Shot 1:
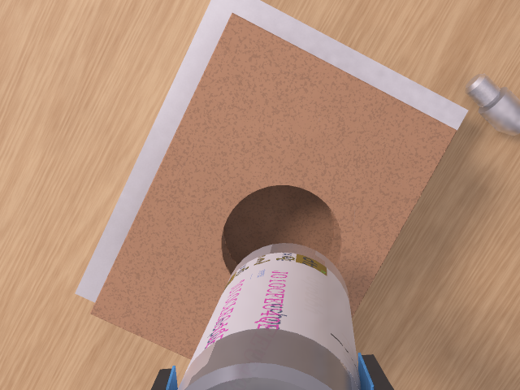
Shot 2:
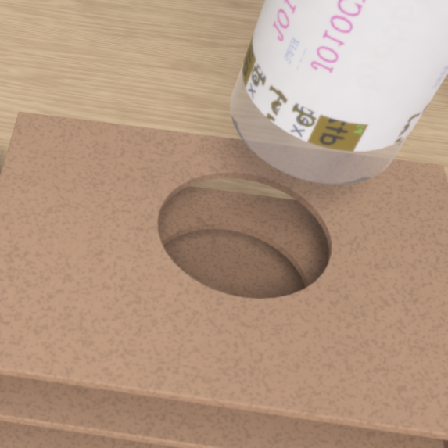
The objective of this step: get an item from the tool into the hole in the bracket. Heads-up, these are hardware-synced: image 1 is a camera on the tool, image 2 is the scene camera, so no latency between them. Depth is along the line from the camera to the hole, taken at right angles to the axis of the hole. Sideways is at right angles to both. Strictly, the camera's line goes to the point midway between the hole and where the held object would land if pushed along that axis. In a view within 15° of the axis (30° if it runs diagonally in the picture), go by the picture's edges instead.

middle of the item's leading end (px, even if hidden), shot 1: (286, 300)
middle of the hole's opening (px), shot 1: (281, 244)
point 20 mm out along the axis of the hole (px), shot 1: (284, 258)
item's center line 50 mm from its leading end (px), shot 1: (275, 371)
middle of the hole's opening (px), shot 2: (244, 231)
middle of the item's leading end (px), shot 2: (311, 125)
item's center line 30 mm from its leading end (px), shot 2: (358, 27)
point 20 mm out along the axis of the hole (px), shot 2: (260, 178)
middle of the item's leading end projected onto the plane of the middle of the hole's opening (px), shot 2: (276, 223)
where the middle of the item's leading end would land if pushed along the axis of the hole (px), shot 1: (282, 269)

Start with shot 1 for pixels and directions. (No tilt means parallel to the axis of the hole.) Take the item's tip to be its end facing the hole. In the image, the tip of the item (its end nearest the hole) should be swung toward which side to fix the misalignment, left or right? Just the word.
left

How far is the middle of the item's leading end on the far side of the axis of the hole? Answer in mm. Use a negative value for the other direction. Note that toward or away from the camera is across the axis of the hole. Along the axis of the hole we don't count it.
10.5

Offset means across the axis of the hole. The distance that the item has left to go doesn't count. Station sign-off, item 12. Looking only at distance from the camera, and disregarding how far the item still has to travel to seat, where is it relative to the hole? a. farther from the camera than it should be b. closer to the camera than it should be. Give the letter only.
a
